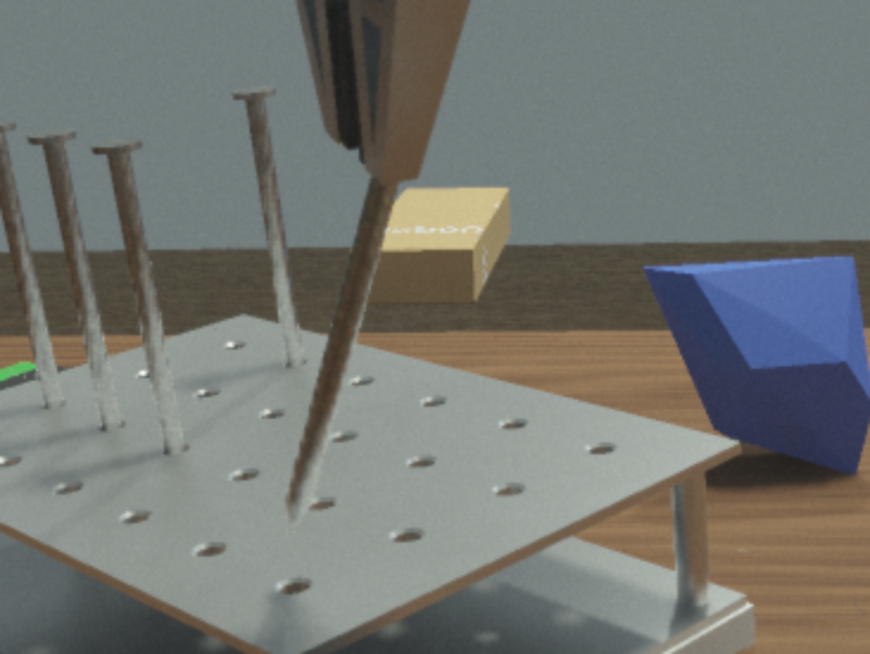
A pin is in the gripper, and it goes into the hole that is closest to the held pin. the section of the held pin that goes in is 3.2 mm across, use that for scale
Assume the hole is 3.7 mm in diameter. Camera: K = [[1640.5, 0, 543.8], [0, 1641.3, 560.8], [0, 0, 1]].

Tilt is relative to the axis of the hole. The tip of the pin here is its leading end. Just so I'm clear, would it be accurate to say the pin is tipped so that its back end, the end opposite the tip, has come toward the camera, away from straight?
Yes
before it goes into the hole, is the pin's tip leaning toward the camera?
no
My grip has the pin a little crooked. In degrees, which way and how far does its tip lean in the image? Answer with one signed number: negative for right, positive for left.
20.6°
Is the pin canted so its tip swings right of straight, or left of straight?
Left
